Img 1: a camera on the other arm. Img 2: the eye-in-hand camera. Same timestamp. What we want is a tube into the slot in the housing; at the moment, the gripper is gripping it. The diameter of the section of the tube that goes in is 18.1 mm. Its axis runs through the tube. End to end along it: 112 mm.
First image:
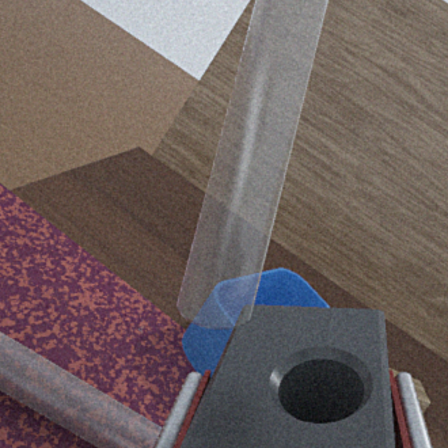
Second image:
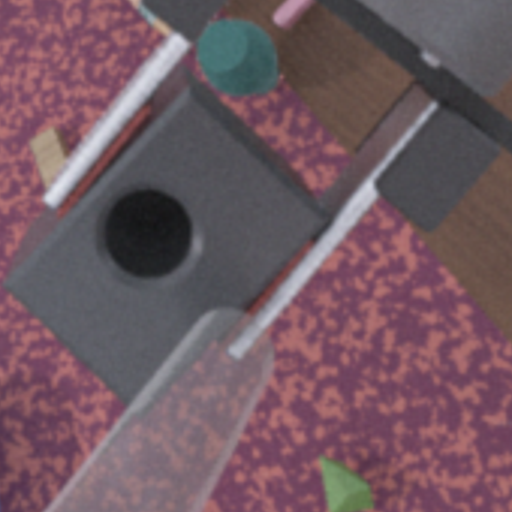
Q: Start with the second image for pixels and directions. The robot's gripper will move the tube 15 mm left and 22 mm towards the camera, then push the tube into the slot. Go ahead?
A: No. Tilt the tube's back end 17.2 deg right and 2.8 deg away from the camera, pivoting on its tip. Then make that move, and guide it straight in.
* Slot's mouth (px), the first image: [321, 380]
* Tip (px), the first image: [213, 313]
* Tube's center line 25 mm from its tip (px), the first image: [239, 210]
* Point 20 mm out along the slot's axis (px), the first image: [320, 299]
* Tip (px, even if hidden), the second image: [232, 351]
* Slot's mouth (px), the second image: [148, 236]
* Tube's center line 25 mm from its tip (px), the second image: [202, 396]
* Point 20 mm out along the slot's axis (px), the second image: [148, 261]
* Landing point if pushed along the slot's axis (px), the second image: [227, 327]
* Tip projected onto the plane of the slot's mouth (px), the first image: [215, 367]
